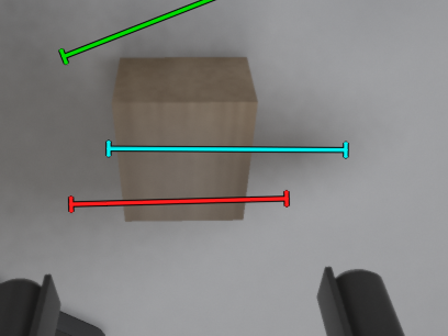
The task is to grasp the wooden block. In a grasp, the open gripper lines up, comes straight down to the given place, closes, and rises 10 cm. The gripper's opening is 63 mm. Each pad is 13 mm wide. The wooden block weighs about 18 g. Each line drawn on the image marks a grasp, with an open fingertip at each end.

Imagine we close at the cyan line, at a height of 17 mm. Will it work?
Yes.
